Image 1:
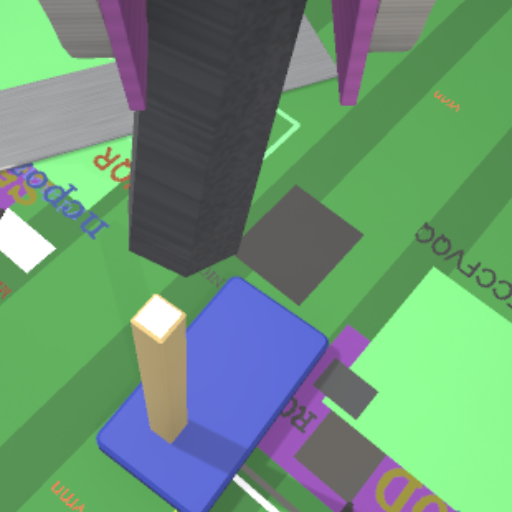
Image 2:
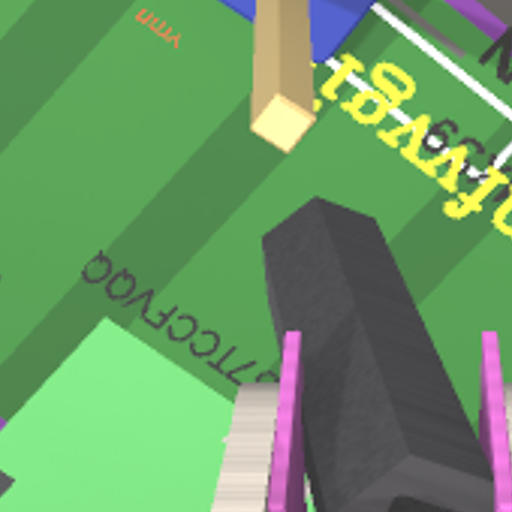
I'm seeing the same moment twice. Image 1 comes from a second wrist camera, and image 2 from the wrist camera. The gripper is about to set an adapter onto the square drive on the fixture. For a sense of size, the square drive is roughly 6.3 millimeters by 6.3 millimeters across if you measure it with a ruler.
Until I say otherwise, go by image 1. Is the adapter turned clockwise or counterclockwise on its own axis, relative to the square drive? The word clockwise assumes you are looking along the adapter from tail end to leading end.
Counterclockwise
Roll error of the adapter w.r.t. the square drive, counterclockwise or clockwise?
Counterclockwise
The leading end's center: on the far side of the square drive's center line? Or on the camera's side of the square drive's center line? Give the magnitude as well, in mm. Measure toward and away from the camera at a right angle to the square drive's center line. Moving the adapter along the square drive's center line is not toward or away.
Camera's side, 2 mm
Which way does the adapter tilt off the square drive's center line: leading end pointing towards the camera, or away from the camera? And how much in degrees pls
Towards, 8°
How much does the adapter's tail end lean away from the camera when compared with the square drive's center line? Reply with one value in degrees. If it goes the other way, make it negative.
8
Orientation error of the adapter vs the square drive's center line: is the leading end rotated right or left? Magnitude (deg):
Left, 7°
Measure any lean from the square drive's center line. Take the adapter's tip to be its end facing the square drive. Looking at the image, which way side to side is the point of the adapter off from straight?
Left
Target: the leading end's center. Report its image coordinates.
[182, 229]
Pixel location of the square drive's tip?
[158, 316]
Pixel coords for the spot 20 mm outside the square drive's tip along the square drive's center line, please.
[152, 254]
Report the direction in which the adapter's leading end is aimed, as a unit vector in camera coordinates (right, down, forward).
[-0.20, 0.57, 0.80]
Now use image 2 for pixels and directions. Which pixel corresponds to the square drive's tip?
[283, 126]
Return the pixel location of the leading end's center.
[321, 258]
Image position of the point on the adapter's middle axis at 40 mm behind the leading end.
[391, 468]
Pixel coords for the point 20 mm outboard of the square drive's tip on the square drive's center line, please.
[284, 206]
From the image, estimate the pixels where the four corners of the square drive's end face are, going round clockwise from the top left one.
[278, 100], [311, 121], [287, 151], [254, 130]
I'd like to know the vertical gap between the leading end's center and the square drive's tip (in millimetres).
29 mm
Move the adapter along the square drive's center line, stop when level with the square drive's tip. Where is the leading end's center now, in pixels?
[314, 134]
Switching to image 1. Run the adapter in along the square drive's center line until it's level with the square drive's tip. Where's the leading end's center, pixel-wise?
[184, 324]
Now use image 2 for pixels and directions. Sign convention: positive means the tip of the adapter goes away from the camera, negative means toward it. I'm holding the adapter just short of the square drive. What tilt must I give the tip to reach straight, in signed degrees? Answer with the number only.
-8
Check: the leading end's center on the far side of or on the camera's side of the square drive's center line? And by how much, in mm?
Far side, 1 mm
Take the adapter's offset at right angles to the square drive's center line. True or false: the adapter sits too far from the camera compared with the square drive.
True
